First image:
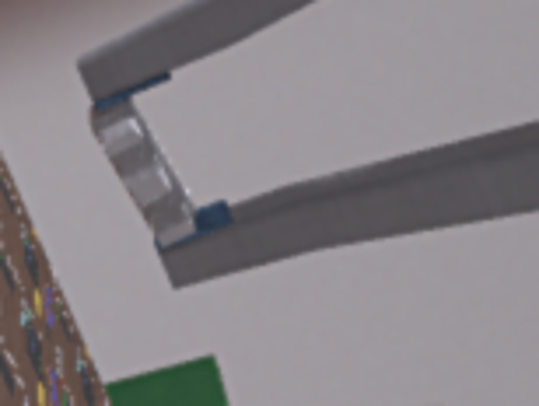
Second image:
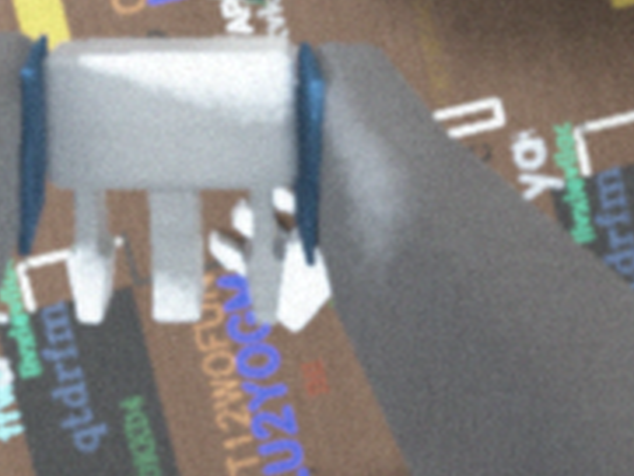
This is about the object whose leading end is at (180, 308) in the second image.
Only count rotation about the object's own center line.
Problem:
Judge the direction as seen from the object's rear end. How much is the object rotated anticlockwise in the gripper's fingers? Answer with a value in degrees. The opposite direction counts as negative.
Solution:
-6
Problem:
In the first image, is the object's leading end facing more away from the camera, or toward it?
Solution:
Toward
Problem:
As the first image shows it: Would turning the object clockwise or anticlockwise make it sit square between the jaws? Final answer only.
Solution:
Clockwise
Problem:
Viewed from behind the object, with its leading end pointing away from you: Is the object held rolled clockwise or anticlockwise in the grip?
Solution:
Clockwise
